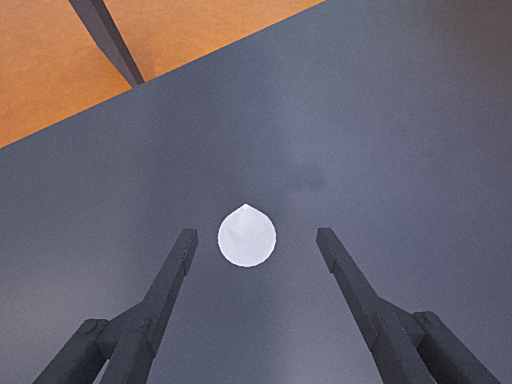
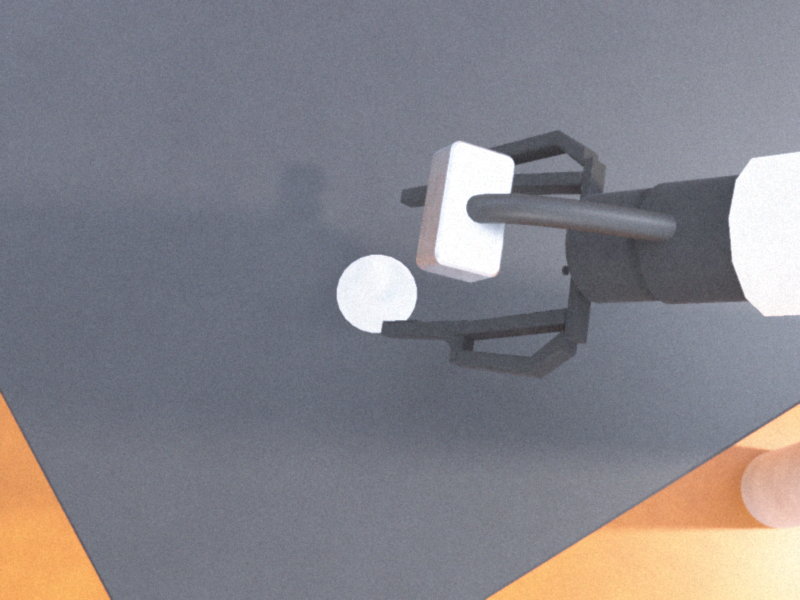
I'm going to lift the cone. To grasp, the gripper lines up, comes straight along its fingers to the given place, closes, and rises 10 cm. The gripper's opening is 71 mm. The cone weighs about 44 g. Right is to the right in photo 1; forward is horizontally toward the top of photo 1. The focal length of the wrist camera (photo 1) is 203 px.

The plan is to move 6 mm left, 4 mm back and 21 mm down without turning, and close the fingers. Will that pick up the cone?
No.

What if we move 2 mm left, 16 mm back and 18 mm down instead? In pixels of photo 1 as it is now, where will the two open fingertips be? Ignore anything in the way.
[197, 267] and [307, 266]

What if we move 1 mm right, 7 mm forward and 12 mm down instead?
[204, 228] and [311, 227]
